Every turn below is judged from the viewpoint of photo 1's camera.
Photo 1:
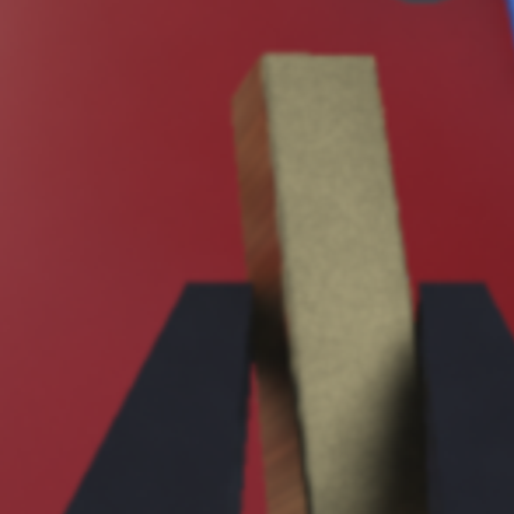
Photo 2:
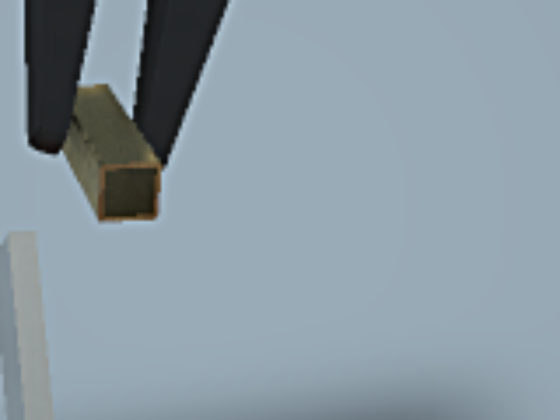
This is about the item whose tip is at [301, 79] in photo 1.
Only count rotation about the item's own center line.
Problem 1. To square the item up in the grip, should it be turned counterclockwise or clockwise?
Counterclockwise
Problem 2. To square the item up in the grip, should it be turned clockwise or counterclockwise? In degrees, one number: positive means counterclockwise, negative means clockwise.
18
